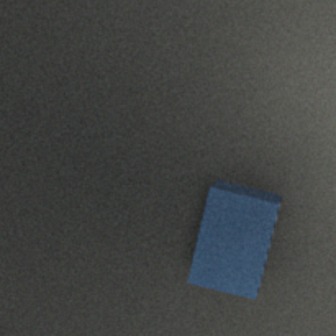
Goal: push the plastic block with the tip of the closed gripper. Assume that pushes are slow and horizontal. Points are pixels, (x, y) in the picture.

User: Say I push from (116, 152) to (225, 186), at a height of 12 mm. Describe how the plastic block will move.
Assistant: It slides, and turns clockwise by about 30° (seen from above).
